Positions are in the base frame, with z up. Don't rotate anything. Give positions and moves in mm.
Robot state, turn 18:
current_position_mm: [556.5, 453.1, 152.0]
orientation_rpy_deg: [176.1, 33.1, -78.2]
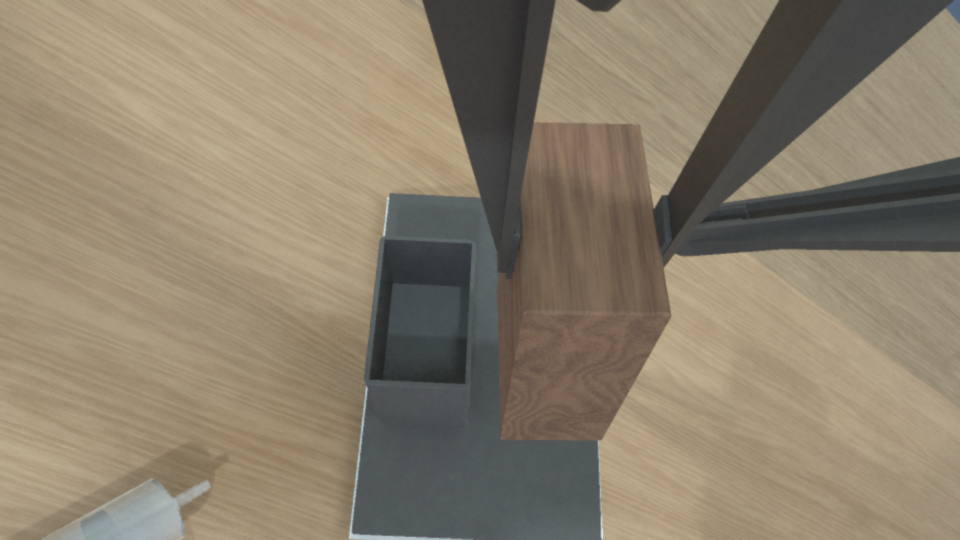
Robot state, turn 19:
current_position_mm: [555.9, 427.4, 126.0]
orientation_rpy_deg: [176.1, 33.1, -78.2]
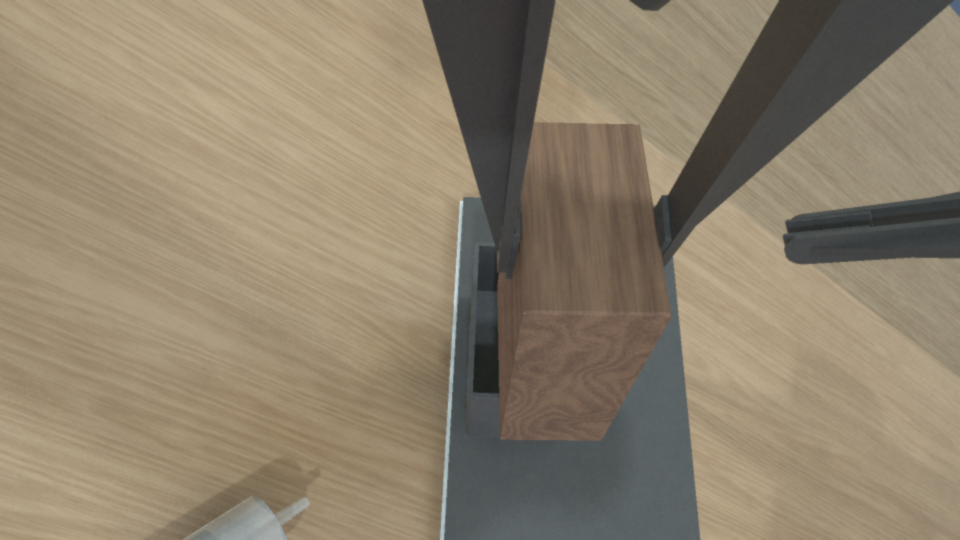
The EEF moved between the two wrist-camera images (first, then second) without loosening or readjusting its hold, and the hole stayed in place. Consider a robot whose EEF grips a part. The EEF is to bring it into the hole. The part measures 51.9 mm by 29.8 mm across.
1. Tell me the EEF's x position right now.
555.9

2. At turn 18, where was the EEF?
[556.5, 453.1, 152.0]
